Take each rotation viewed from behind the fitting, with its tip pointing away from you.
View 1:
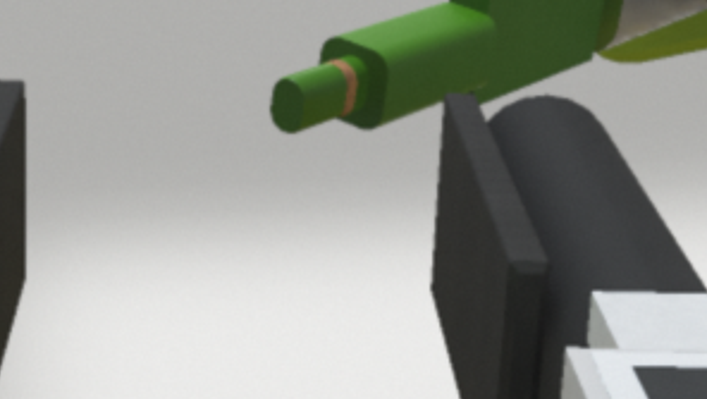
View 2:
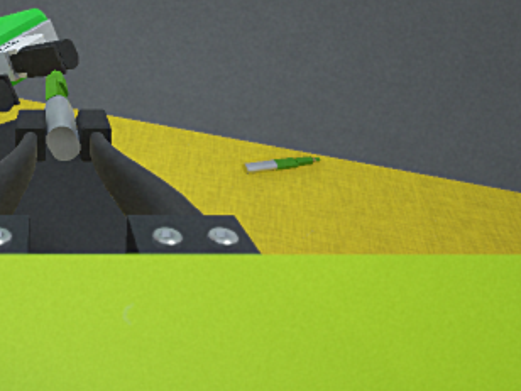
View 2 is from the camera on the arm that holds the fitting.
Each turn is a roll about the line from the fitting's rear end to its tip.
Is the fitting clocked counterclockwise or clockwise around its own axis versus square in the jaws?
counterclockwise
